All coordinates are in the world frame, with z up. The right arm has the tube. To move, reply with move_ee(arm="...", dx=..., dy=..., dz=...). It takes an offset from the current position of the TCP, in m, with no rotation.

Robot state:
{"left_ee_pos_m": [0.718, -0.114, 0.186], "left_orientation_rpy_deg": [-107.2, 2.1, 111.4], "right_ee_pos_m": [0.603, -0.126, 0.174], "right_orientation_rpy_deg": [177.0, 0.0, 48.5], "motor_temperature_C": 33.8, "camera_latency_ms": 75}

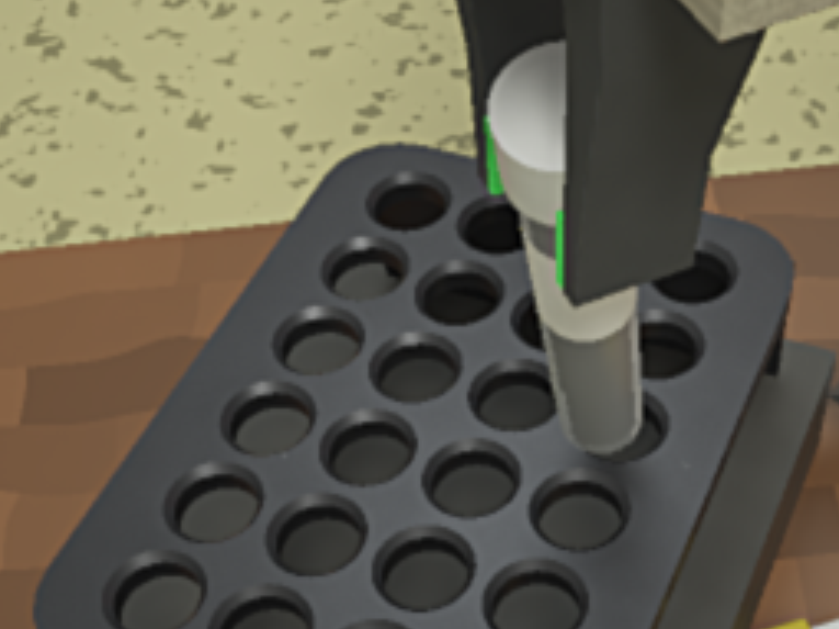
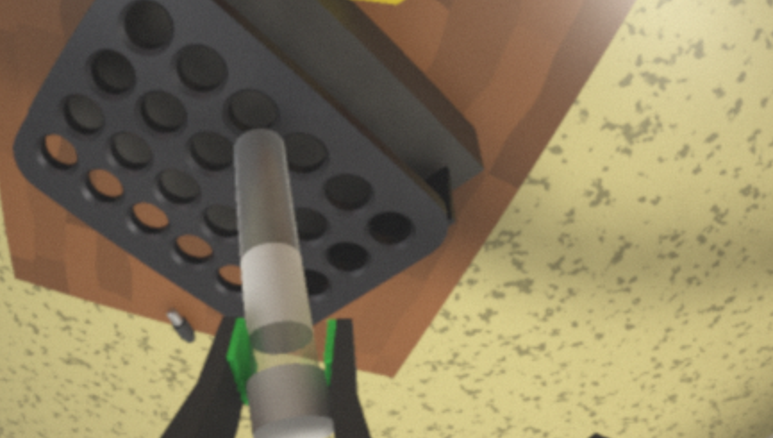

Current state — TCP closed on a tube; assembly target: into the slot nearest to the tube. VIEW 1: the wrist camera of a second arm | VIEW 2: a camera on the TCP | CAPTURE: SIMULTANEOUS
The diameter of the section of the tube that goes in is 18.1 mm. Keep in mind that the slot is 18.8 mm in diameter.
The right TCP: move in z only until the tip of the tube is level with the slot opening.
move_ee(arm="right", dx=0.000, dy=0.000, dz=-0.011)
